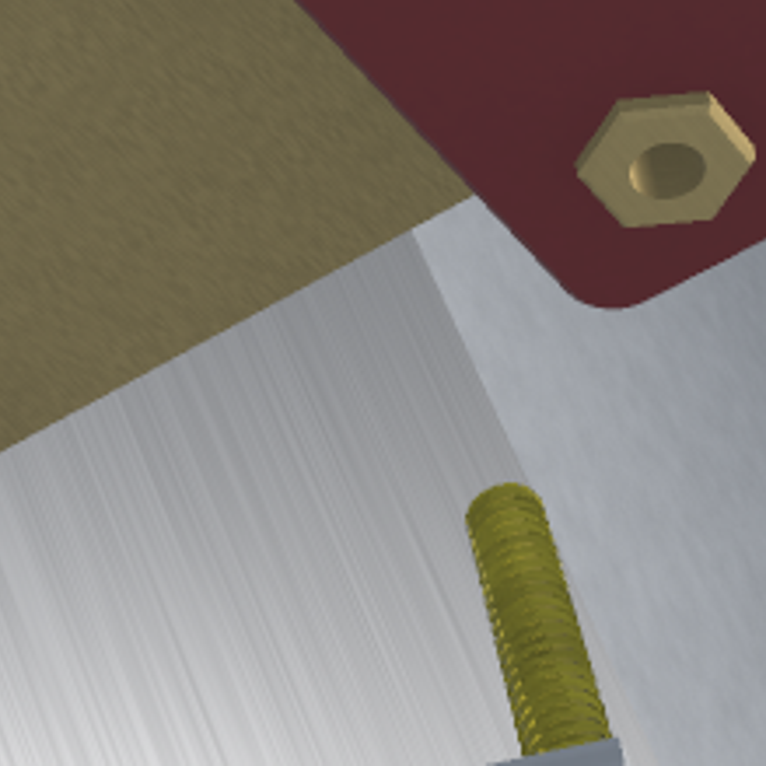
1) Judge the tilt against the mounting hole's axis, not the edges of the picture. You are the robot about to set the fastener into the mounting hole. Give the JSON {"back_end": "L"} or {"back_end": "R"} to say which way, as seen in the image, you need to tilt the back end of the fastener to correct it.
{"back_end": "L"}

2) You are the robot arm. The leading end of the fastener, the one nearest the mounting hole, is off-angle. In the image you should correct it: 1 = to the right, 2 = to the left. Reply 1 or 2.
1

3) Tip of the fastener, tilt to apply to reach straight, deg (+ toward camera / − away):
7°

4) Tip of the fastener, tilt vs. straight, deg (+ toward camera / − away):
-7°

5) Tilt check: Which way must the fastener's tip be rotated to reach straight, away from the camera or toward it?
The tip must be rotated 7° toward the camera.

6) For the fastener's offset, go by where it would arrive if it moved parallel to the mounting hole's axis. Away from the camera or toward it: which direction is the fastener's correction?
Away from the camera.

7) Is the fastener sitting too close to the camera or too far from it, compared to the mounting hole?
Too close

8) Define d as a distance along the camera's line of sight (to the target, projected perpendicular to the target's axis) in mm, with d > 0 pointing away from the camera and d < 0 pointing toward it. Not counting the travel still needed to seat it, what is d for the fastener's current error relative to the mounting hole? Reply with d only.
-6

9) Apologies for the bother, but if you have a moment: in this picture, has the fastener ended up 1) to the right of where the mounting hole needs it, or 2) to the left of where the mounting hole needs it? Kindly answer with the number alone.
2

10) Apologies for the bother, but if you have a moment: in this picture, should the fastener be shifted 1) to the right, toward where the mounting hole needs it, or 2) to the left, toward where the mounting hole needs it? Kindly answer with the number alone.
1

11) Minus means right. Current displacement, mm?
12 mm
